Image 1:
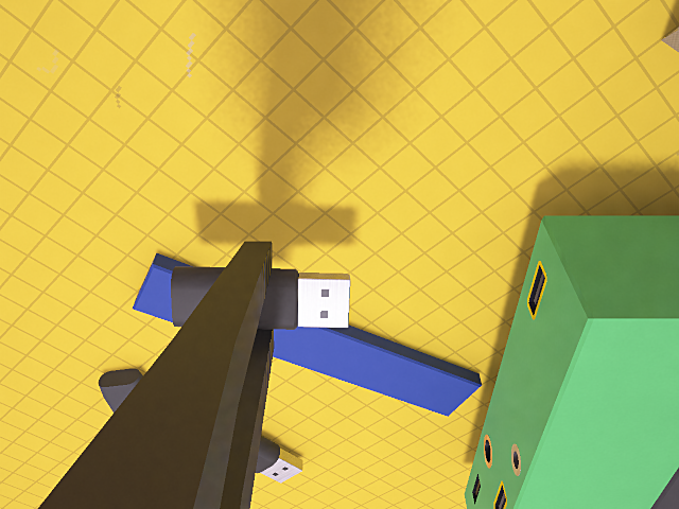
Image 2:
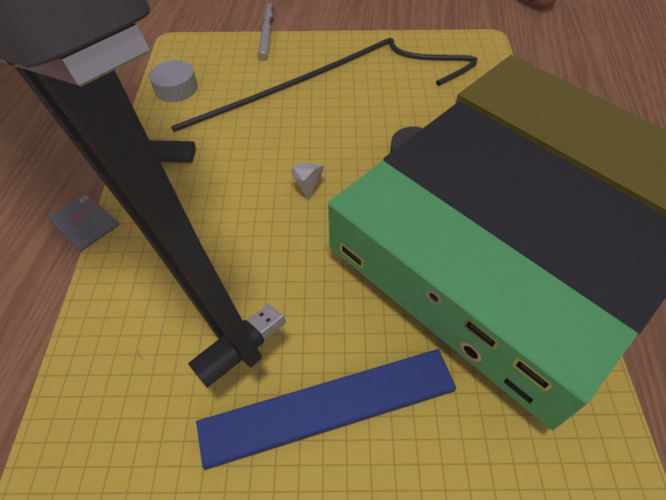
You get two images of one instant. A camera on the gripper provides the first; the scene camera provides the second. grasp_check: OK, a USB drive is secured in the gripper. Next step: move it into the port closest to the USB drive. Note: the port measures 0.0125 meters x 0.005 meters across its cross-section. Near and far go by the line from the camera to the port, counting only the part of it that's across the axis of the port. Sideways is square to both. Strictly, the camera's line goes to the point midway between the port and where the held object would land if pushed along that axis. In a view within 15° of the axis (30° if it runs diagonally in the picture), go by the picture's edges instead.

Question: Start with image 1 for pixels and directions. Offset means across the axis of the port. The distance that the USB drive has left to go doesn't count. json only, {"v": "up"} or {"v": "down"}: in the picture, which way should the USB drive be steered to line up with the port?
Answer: {"v": "up"}

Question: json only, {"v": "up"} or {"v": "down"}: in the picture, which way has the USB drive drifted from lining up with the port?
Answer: {"v": "down"}

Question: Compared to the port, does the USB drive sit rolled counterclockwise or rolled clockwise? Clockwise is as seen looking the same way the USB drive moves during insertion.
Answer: counterclockwise

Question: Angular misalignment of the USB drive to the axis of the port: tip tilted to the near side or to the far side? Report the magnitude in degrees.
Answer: 1 degree to the far side

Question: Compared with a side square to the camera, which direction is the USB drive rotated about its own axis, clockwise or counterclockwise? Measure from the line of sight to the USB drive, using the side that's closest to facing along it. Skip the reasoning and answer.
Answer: clockwise

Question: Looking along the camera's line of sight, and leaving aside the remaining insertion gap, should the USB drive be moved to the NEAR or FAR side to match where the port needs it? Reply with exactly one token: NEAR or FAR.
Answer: FAR

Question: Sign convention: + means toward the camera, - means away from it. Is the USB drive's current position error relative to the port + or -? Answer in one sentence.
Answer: The error is +.
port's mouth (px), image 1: (536, 290)
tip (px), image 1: (349, 300)
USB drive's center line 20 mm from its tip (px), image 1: (263, 298)
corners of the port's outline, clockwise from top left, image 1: (539, 264), (545, 278), (533, 316), (528, 302)
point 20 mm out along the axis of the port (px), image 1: (453, 290)
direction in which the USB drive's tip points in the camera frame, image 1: [1.00, 0.02, 0.03]
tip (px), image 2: (277, 312)
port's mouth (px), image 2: (351, 255)
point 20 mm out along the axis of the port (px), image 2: (320, 281)
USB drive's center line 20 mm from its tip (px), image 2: (239, 342)
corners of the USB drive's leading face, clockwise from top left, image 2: (267, 303), (283, 314), (287, 322), (271, 310)
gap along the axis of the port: 44.9 mm
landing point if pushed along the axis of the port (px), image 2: (351, 250)
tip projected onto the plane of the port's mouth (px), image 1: (541, 300)

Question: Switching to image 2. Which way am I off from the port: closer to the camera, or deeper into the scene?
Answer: Closer to the camera.
